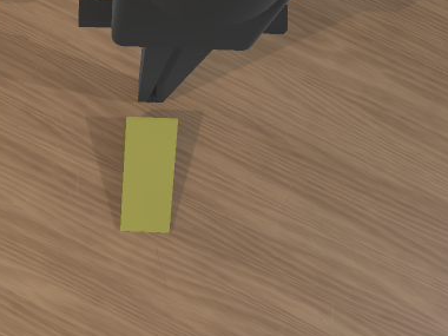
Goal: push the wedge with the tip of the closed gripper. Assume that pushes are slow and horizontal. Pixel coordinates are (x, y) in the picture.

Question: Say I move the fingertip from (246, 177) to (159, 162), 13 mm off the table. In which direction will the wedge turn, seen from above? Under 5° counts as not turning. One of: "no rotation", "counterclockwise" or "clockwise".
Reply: no rotation
